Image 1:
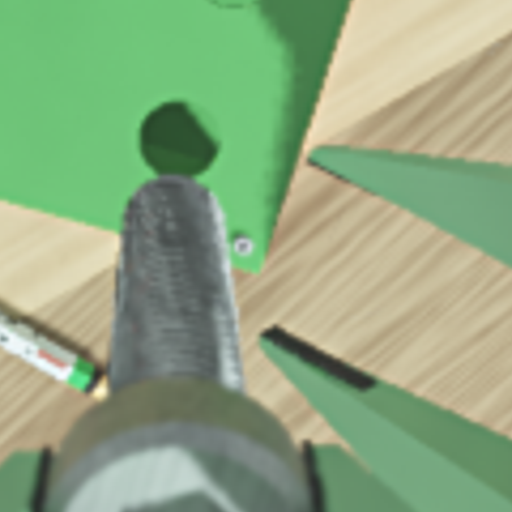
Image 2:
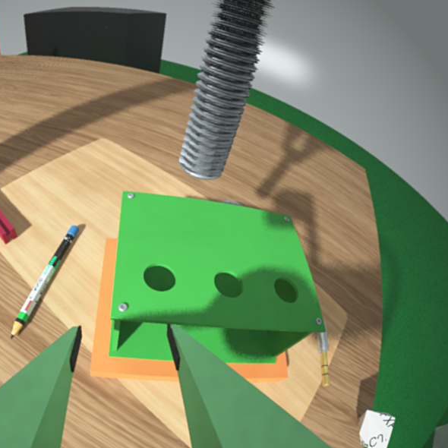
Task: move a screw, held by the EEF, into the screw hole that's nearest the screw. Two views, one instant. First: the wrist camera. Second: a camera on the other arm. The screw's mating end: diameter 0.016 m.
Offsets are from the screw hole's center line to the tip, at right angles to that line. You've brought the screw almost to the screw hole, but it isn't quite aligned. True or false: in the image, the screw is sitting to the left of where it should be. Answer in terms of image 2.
False
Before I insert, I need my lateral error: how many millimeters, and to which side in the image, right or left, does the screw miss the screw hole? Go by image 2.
3.0 mm, right
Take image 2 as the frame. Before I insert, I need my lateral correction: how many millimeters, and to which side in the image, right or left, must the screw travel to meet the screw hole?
3.0 mm, left
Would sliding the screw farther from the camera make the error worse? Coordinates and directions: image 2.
Yes
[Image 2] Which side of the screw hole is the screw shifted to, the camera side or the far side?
The far side, 4.1 mm.
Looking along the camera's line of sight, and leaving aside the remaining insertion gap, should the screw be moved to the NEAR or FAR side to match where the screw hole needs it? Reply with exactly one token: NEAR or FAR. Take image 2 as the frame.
NEAR
